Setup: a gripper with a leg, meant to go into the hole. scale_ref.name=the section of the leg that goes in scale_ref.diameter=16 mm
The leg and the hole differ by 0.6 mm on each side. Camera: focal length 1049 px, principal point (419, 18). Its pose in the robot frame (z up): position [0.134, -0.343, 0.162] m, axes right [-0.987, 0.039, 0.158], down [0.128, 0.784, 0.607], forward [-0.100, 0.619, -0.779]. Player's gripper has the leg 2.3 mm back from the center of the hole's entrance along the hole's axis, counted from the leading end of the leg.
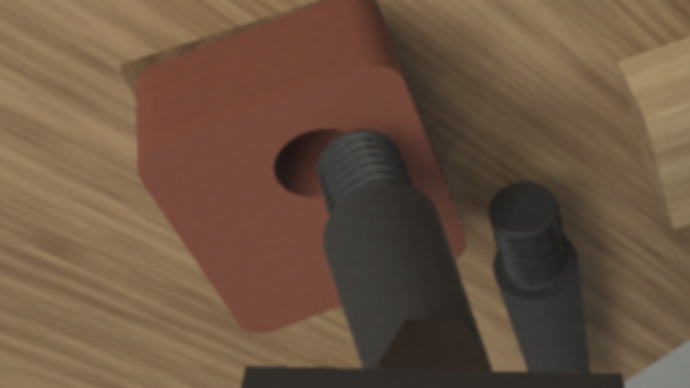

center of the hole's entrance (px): (320, 163)
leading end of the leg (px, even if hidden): (358, 163)
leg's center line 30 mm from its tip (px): (394, 269)
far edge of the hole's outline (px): (328, 194)
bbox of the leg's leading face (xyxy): [319, 130, 396, 195]
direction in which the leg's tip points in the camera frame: [-0.24, -0.45, 0.86]
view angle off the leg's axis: 36°
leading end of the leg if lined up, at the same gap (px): (322, 172)
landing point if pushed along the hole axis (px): (356, 155)
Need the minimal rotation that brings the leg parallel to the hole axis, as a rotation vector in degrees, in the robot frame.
[-9, 1, -1]
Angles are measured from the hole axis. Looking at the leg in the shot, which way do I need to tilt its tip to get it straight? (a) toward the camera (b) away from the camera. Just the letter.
a
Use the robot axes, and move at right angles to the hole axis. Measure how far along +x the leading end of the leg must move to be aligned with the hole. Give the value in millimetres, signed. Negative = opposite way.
6.8
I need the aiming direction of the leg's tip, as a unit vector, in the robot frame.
[0.09, 0.17, -0.98]
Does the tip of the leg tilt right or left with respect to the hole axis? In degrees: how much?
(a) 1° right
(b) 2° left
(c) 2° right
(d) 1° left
b
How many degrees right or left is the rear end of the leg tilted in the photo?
2° right.
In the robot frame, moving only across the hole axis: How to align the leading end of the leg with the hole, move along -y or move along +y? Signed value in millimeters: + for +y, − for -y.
0.3
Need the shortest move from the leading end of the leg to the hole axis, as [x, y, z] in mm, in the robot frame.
[6.8, 0.3, 0.5]
